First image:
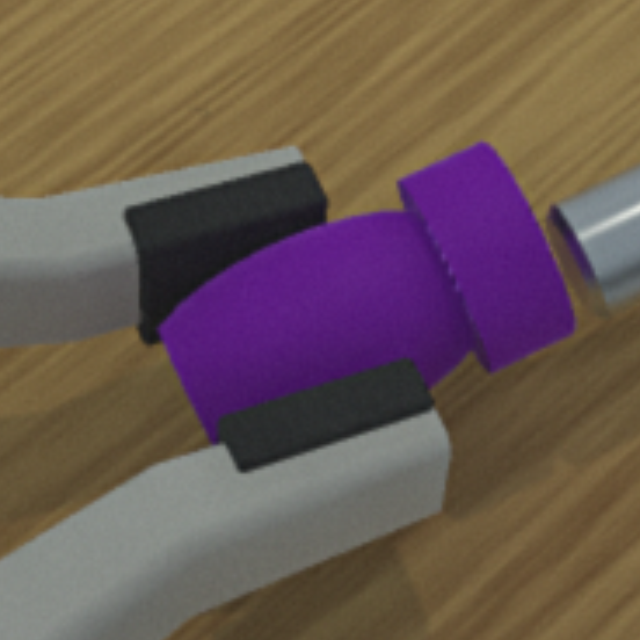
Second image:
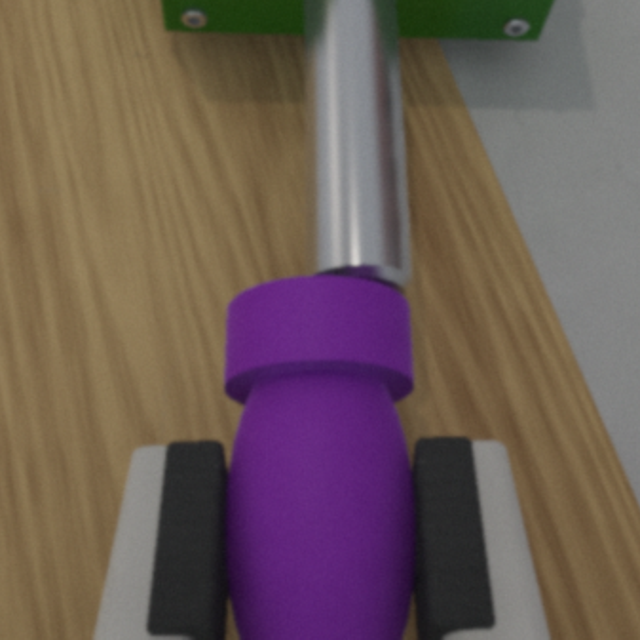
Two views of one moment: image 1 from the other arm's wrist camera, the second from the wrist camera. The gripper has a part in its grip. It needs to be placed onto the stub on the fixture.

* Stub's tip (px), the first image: (569, 266)
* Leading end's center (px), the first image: (528, 236)
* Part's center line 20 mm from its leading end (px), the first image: (362, 315)
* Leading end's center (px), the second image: (318, 310)
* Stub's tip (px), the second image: (359, 294)
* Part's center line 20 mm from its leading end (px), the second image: (320, 470)
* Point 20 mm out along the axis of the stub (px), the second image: (364, 451)
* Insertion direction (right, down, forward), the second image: [-0.02, -0.86, 0.52]
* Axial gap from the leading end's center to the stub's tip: 2.3 mm
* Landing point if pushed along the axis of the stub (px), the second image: (318, 293)
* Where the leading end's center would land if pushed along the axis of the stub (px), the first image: (547, 228)
